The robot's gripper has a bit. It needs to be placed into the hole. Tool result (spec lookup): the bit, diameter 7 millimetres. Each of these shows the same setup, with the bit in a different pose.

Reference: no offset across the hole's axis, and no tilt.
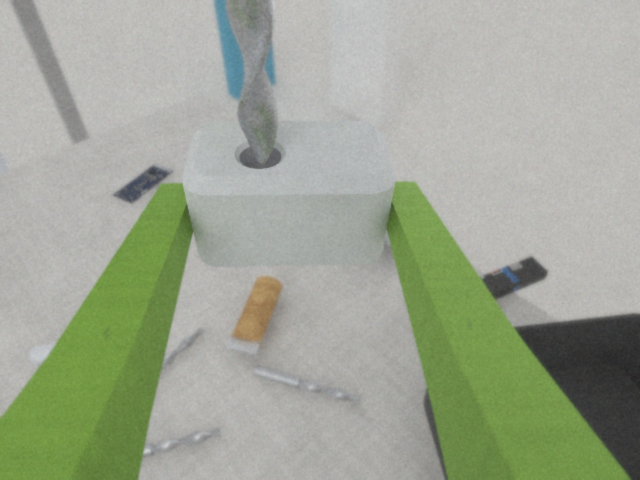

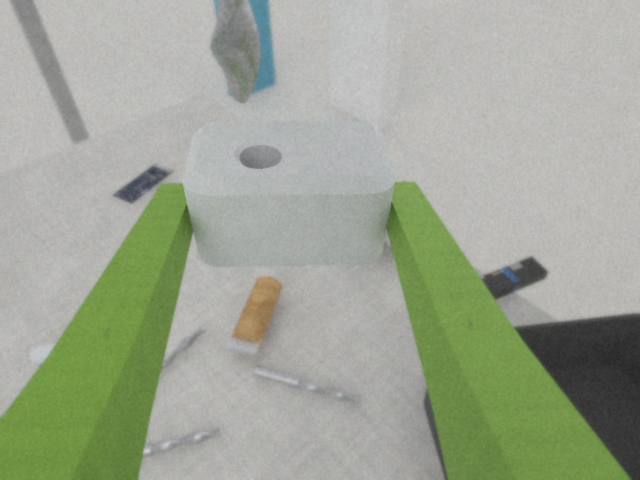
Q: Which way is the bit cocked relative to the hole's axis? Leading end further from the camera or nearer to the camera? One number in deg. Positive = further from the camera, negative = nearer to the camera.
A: 21.6
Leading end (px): [238, 86]
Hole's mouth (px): [260, 153]
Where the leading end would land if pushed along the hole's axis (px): [245, 165]
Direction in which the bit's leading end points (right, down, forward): [-0.10, 0.39, 0.91]

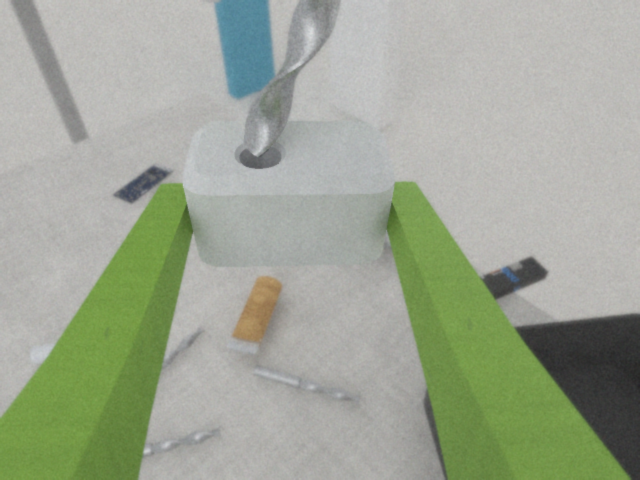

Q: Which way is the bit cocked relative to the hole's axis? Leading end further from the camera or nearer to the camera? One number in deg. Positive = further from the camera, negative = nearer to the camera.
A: -17.0
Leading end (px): [252, 148]
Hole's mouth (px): [260, 153]
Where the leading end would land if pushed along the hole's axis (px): [252, 153]
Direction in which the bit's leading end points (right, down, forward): [-0.47, 0.81, 0.36]
